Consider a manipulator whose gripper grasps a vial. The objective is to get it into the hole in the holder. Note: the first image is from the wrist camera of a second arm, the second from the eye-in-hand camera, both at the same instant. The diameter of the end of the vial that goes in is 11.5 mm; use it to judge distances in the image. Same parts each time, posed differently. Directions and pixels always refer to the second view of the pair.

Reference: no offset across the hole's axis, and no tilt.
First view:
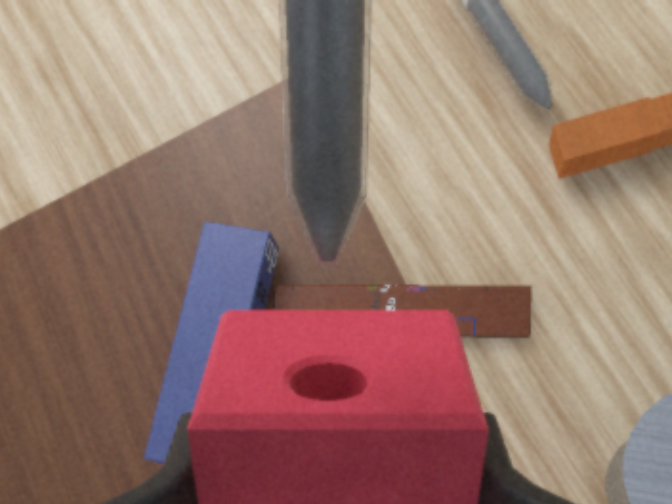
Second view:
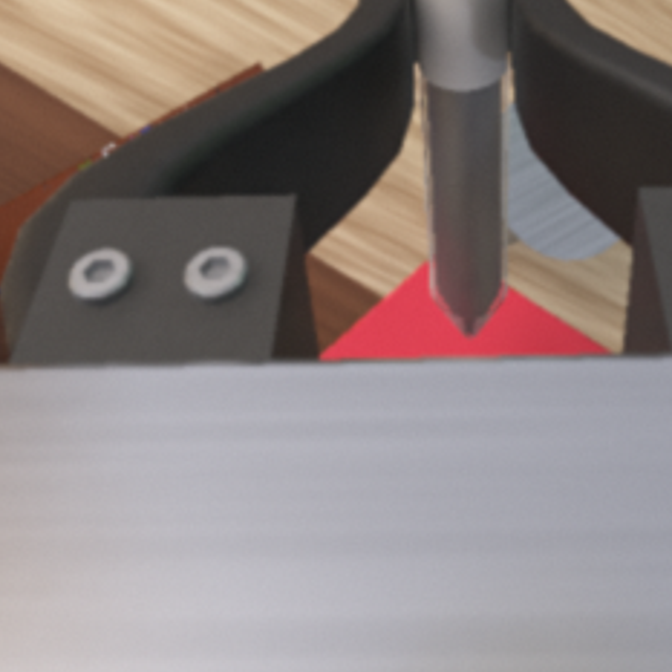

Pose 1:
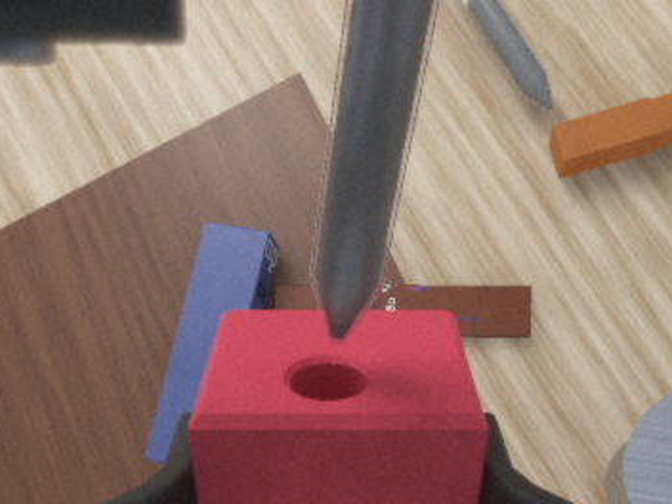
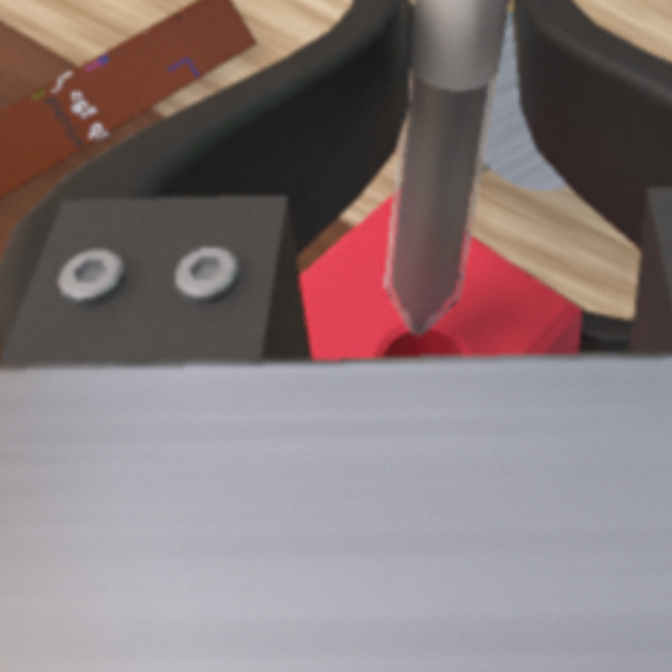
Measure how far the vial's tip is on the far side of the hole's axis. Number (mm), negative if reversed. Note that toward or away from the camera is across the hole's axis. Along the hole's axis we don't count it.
2
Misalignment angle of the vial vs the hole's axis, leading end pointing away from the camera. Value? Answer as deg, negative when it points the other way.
-4
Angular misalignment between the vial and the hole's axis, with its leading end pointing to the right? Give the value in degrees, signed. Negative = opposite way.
-8
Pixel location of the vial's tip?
(417, 328)
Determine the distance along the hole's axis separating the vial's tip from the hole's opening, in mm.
6
